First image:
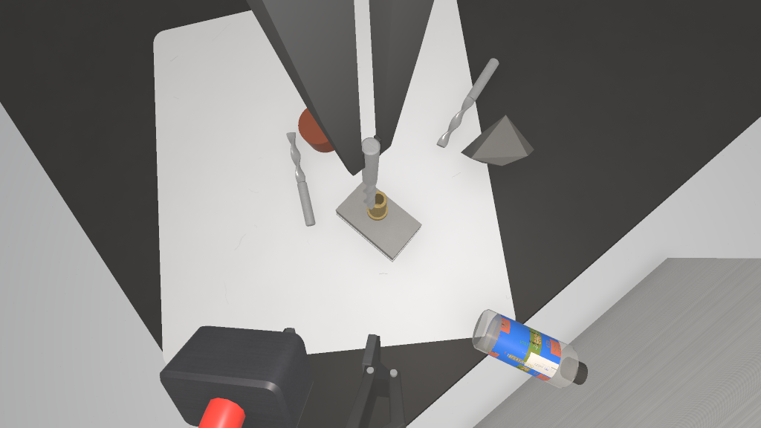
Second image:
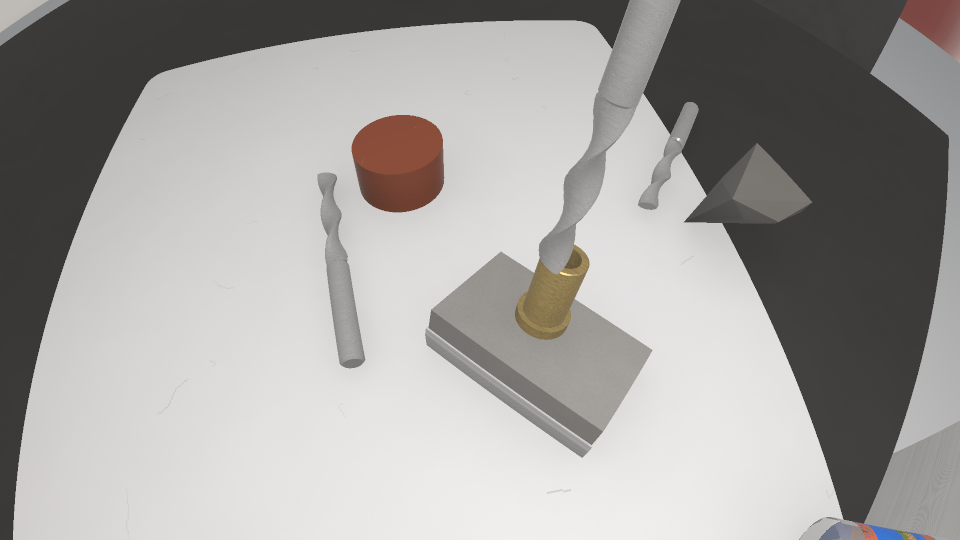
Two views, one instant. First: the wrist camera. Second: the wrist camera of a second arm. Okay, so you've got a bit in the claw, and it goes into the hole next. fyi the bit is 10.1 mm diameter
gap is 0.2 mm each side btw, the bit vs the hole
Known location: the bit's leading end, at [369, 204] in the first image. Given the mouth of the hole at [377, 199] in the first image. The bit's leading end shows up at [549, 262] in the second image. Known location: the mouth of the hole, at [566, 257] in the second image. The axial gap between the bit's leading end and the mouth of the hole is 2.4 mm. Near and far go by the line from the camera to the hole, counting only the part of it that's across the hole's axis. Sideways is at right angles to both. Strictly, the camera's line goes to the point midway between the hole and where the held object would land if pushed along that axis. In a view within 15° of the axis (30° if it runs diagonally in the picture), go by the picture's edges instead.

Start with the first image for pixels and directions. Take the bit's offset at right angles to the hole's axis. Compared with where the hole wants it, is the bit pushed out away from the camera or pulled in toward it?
Pulled in
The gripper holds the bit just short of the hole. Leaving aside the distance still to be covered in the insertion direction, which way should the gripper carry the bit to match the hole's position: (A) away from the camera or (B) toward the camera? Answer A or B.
A
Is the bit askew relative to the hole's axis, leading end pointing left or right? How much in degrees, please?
left, 1°
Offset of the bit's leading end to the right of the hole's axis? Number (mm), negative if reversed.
-7
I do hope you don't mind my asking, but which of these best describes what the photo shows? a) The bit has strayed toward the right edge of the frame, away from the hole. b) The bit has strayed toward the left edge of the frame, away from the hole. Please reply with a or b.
b
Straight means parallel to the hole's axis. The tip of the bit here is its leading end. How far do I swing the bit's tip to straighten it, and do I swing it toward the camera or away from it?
3°, toward the camera
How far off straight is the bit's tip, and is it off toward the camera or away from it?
3°, away from the camera
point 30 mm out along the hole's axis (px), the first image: [378, 185]
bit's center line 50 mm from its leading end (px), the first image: [369, 183]
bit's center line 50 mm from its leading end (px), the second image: [606, 125]
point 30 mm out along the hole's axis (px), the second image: [595, 182]
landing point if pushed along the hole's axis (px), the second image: [547, 268]
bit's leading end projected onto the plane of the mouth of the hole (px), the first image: [369, 205]
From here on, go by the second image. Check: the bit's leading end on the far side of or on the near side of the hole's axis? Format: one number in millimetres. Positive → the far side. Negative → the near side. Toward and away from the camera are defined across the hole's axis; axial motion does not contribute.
-8
